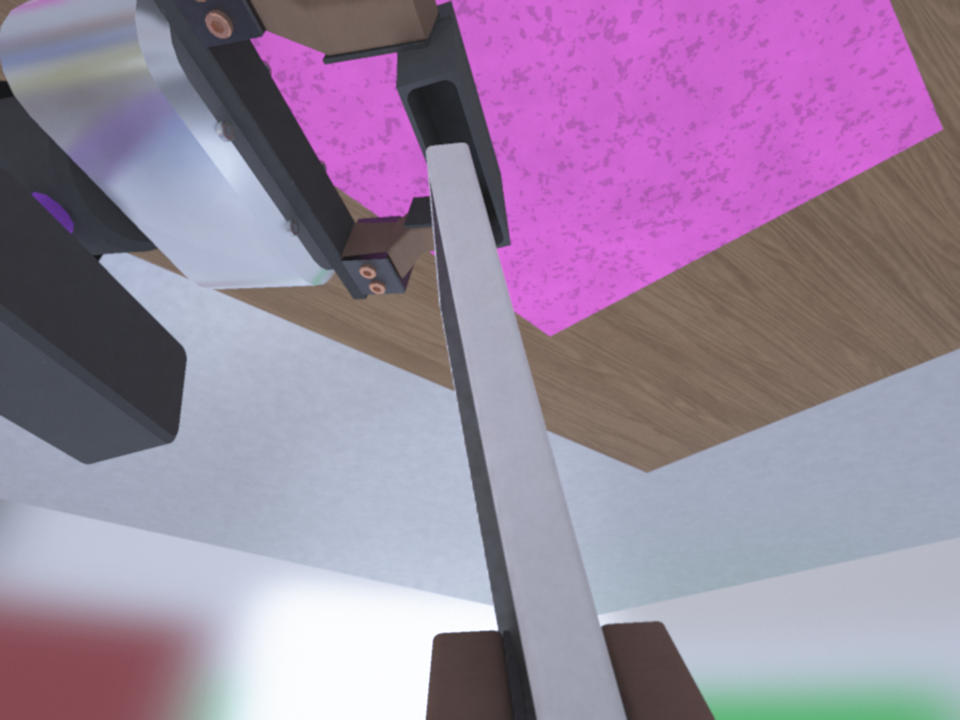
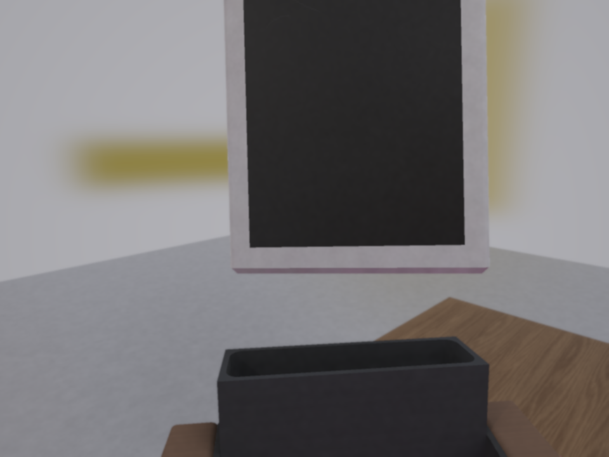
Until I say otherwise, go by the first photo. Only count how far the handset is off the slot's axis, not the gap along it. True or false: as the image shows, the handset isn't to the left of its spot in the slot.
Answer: False

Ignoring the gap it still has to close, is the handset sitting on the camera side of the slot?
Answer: No

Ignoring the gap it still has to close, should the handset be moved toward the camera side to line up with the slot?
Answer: Yes

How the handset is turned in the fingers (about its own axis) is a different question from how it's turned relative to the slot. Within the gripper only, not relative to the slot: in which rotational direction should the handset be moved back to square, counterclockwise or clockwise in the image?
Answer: Clockwise

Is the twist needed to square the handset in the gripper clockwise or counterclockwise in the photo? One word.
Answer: clockwise

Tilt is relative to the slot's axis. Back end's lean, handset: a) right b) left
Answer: a

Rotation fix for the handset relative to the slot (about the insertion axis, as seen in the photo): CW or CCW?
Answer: CCW

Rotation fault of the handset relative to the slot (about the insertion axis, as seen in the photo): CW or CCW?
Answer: CW

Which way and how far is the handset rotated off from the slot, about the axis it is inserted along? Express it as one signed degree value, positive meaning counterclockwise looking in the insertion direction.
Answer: -15°
